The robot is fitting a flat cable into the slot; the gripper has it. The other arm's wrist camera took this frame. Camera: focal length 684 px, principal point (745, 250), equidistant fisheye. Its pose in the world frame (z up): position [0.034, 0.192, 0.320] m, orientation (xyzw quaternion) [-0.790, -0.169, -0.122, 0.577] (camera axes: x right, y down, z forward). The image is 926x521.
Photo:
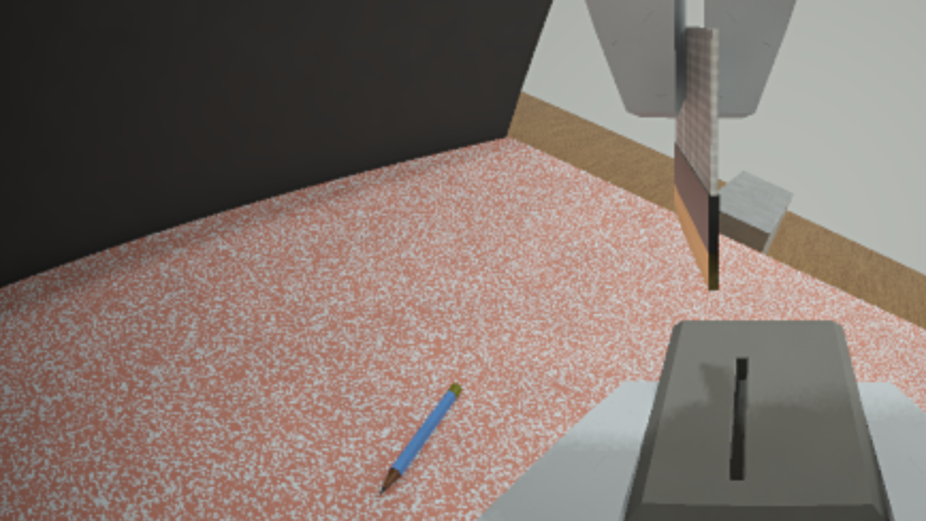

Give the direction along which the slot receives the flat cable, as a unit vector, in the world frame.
[0.38, 0.06, -0.92]

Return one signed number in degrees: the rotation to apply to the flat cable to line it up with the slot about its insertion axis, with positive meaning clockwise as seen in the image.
13.3

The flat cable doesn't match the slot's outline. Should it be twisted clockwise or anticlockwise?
clockwise

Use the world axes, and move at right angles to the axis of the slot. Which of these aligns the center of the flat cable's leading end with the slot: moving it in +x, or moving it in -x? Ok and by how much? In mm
5 mm +x

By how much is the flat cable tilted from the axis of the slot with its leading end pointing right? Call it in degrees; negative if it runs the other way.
-1.3

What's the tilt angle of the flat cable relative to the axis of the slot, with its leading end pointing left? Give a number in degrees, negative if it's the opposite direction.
1.3

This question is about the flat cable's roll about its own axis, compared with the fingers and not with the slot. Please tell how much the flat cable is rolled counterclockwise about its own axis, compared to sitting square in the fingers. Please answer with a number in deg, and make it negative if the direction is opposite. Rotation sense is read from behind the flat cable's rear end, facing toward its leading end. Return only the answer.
13.3

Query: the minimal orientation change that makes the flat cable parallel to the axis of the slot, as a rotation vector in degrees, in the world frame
[1, -1, 0]
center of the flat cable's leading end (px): (693, 244)
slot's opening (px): (739, 410)
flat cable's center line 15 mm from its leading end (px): (693, 121)
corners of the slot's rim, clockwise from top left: (736, 357), (746, 357), (742, 479), (728, 478)
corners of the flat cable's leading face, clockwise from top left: (674, 212), (682, 212), (718, 290), (708, 290)
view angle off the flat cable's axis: 71.2 degrees
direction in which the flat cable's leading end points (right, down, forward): [-0.02, 0.94, 0.33]
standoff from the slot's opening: 23 mm
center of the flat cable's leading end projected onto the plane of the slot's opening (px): (699, 409)
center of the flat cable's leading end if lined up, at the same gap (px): (737, 245)
